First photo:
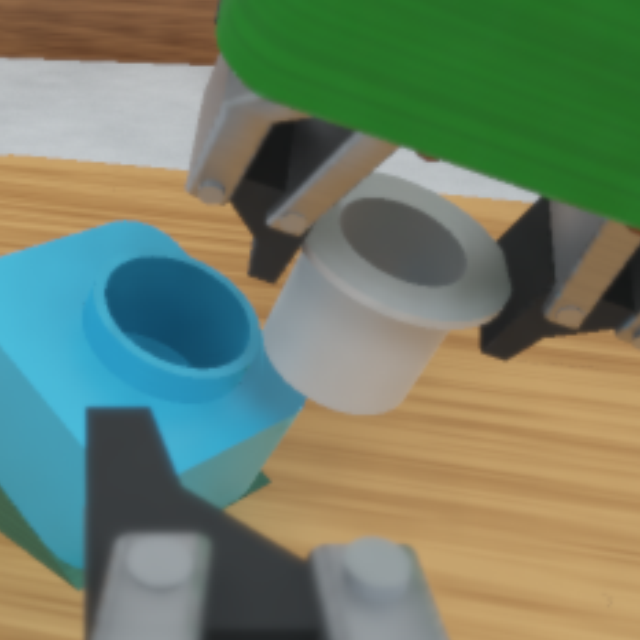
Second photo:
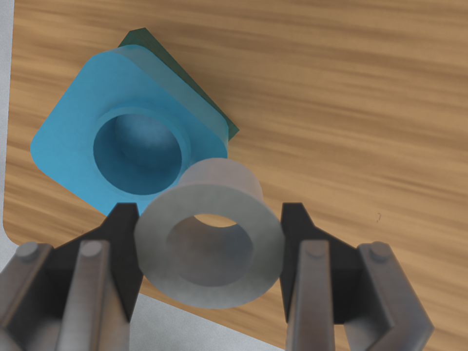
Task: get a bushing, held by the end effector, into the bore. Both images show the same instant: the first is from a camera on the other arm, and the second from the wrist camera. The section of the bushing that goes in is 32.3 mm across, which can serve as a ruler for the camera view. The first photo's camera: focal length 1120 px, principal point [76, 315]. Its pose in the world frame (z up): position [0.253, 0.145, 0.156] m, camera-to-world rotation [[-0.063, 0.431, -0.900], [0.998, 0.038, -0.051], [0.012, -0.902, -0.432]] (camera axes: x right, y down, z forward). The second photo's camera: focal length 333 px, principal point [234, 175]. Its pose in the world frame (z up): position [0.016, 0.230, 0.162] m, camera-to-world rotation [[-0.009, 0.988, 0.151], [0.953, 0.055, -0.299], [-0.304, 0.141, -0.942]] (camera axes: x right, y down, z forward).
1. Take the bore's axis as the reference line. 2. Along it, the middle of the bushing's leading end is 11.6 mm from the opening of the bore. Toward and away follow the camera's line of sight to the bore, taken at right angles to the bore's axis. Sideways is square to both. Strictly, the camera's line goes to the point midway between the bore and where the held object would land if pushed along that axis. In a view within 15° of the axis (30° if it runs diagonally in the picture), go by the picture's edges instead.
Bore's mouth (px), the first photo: [178, 310]
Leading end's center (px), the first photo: [336, 355]
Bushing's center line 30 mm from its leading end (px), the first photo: [398, 248]
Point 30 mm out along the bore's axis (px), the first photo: [229, 208]
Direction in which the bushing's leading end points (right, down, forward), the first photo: [-0.24, 0.71, 0.66]
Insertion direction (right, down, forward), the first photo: [-0.29, 0.68, 0.67]
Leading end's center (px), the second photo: [219, 198]
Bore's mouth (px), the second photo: [137, 156]
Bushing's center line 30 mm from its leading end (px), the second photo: [210, 248]
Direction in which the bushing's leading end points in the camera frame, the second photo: [0.05, -0.42, 0.91]
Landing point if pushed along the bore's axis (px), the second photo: [220, 183]
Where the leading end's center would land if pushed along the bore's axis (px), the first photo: [312, 391]
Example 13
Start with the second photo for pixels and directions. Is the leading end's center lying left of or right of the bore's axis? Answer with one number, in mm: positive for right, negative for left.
+33.9
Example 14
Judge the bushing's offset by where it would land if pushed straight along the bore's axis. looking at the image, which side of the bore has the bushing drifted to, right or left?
right
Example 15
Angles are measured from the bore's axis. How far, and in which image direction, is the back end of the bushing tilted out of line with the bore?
3° to the left
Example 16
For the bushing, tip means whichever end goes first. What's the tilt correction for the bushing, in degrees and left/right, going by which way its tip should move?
3° left
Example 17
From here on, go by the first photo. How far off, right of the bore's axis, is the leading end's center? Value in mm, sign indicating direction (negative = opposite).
+33.8
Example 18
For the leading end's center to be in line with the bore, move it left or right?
Left
